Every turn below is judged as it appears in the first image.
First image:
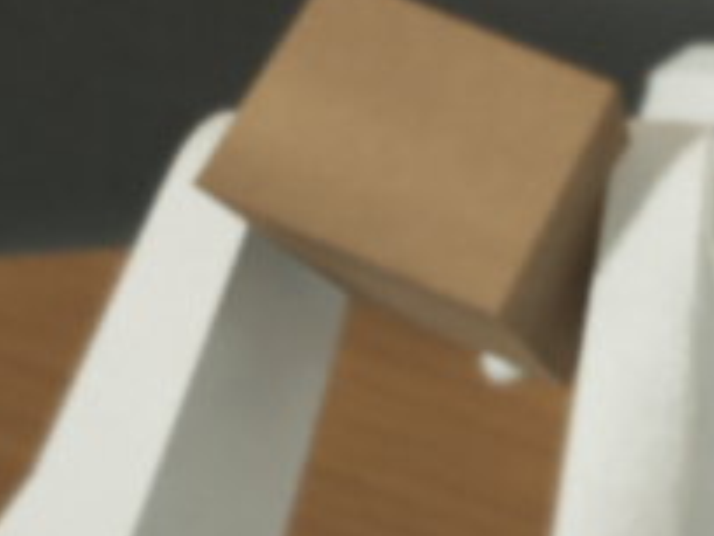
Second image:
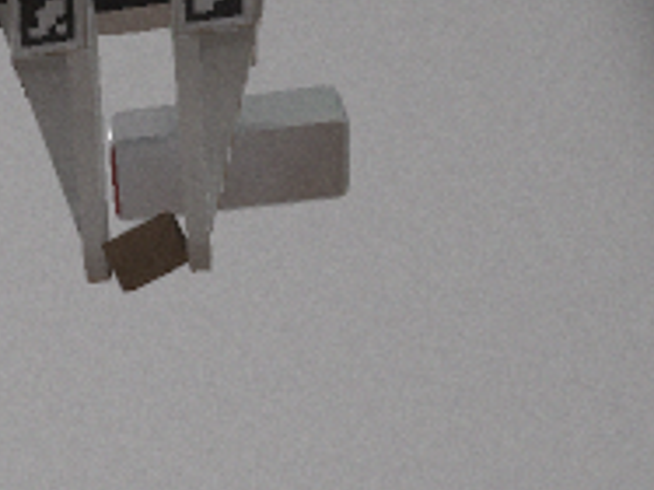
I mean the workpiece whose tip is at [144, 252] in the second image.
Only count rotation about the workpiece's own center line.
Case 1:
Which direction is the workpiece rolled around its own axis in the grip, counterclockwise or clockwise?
clockwise
